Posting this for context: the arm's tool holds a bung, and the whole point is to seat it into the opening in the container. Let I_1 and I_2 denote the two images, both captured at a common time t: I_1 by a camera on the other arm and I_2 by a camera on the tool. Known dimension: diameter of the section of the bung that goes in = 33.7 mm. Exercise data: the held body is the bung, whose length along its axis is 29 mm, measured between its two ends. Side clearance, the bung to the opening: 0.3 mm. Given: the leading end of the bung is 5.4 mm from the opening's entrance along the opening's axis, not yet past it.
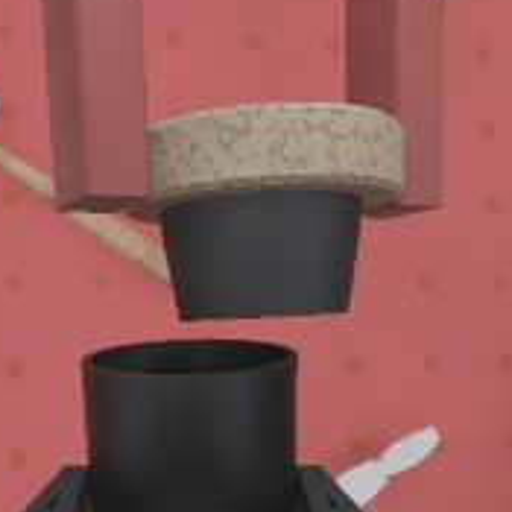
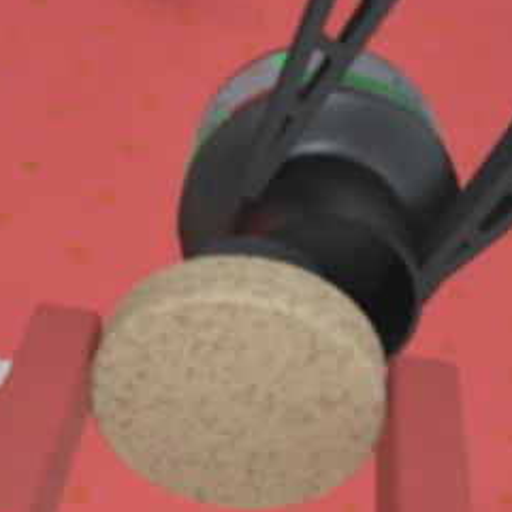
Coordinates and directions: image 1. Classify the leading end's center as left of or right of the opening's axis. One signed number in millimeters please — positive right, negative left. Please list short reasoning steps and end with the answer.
Leading end at (262, 317), opening at (188, 354)
Gap along the axis ≈ 5.4 mm
Pushed straight in, it lands at (262, 348)
Its miss has a component of 73.8 px right
Scale that way ≈ 5.78 px/mm
Offset = 73.8 / 5.78 = 12.8 mm
=> 12.8

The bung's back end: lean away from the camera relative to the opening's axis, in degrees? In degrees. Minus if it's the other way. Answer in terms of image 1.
8

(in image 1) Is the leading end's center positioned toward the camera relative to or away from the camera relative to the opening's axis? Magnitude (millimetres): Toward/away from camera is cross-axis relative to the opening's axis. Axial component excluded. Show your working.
Image 1: leading end at (262, 317), opening at (188, 354)
Image 2: leading end at (251, 304), opening at (323, 306)
Let g be the gap along the axis, d the offset away from image 1's camera, and s the offset to the right in image 1
s ≈ 12.8 mm
In image 1 it looks 6.1 mm out along the axis: 0.99 g + 0.17 d - 0.01 s = 6.1
In image 2 it looks -13.0 mm across the axis (right is positive): -0.68 d - 0.73 s = -13.0
Solving: g = 5.4 mm, d = 5.4 mm
=> 5.4 mm away
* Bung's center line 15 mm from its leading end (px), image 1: (259, 228)
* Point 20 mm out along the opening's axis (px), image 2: (327, 366)
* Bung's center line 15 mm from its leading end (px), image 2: (243, 357)
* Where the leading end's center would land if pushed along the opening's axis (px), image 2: (252, 289)

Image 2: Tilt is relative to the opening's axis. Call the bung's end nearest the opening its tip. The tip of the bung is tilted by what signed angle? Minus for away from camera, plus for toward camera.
+7°

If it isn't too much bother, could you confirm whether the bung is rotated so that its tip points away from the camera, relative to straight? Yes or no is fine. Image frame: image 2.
No
